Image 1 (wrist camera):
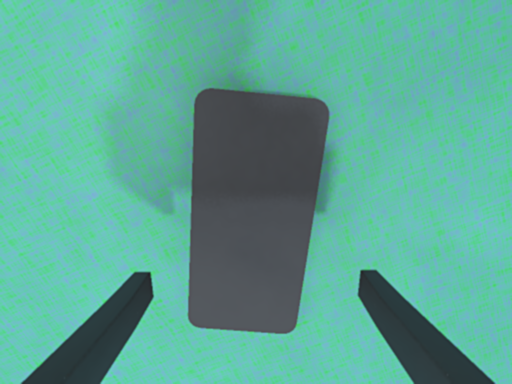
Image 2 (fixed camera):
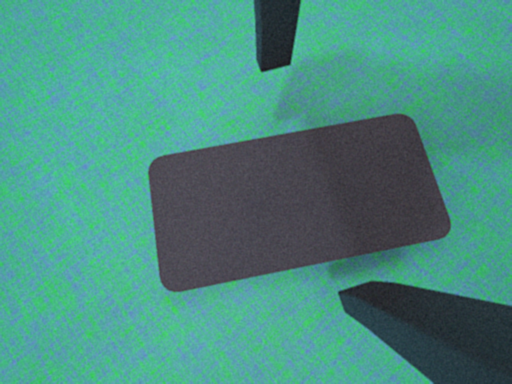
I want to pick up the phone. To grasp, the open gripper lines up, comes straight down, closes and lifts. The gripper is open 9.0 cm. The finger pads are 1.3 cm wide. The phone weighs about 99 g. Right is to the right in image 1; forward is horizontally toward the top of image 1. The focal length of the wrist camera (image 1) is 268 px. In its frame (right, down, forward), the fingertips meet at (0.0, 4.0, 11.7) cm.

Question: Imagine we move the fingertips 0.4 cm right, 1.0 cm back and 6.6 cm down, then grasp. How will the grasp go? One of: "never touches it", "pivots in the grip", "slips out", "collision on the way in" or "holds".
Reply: collision on the way in
